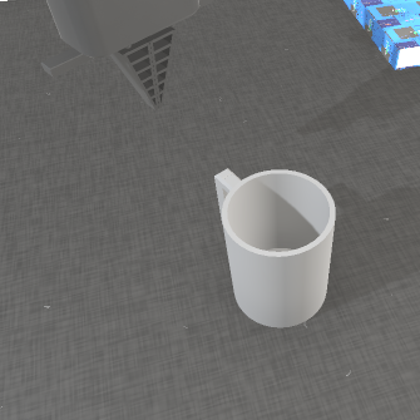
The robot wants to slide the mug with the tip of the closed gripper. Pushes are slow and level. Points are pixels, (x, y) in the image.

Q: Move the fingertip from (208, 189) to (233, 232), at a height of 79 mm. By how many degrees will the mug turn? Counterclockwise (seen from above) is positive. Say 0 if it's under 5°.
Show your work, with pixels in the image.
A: In the image, it goes mostly down.
The center of mass is at (273, 250). Projected to the push's height, it's at (272, 213).
The push's line passes left of the center of mass.
Pushing down, left of the center of mass, turns it counterclockwise.
Answer: 28
